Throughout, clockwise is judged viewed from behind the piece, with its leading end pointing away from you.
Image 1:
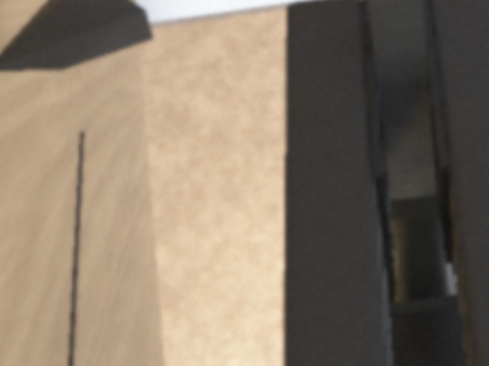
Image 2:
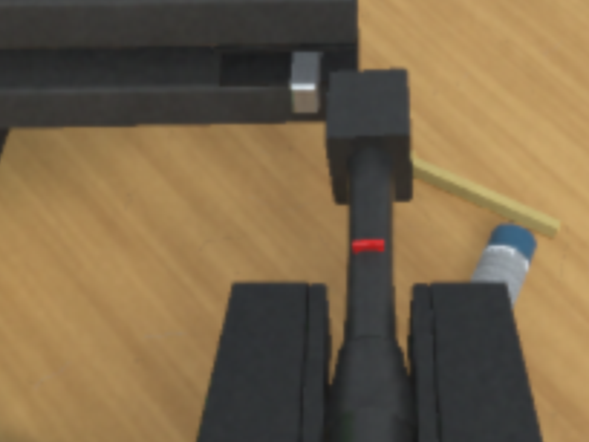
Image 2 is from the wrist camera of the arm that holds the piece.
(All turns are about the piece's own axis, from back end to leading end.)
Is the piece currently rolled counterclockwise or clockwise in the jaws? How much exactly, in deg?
4 deg counterclockwise
